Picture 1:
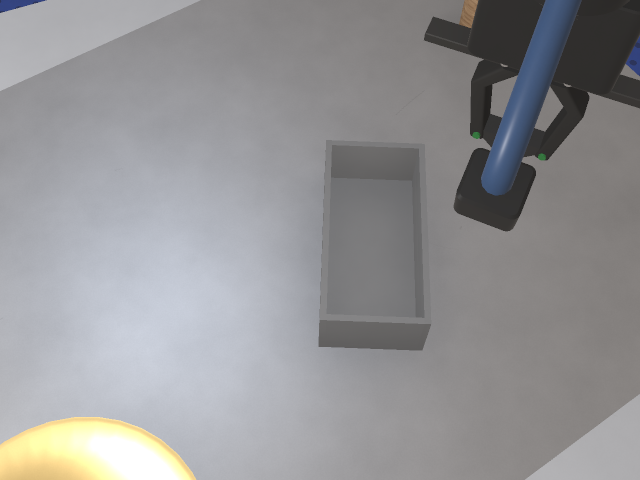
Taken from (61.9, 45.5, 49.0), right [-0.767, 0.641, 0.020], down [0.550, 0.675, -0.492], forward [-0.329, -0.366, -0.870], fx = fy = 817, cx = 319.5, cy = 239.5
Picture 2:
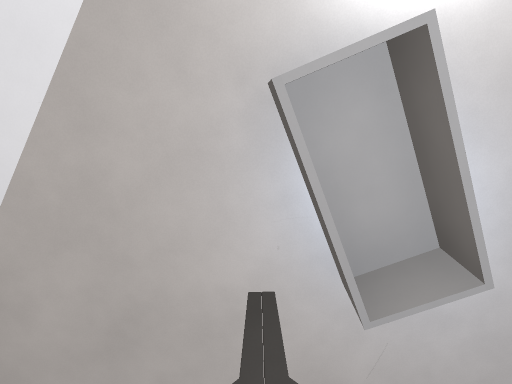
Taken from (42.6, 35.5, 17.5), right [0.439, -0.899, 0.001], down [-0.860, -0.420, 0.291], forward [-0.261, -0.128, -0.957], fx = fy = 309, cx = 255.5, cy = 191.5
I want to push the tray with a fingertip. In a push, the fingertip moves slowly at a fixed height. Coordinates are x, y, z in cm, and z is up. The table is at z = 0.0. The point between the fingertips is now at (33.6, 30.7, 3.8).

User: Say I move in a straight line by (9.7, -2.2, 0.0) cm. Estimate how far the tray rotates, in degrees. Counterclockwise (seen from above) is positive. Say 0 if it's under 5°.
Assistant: -20
